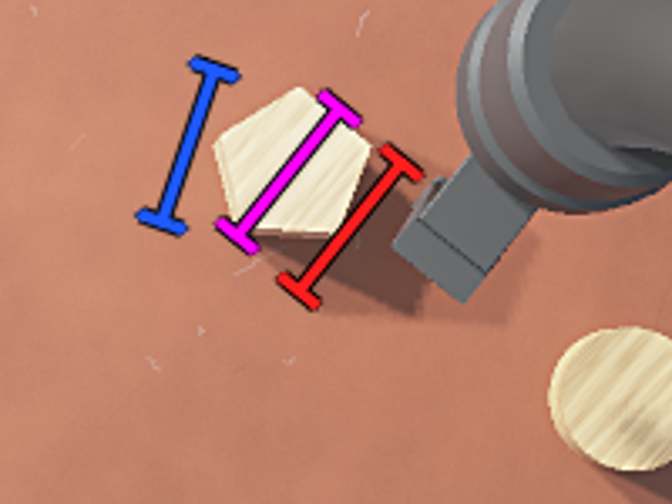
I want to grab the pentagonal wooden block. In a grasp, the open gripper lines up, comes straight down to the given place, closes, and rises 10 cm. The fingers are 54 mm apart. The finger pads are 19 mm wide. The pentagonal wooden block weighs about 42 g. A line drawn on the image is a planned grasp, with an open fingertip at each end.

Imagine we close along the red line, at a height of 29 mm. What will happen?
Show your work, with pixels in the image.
Open fingertips: [298, 291] and [401, 162]
Way in: clear.
The fingers overlap it by 15 mm from their tips.
They meet a corner or a slope.
That's too steep for friction to hold.
Answer: It slips out as the fingers close.
